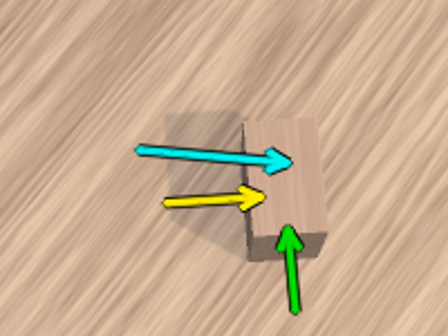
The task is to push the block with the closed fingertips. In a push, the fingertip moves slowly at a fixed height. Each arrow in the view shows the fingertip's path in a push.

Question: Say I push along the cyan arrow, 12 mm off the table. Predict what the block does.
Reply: It slides, and turns clockwise by about 65° (seen from above).
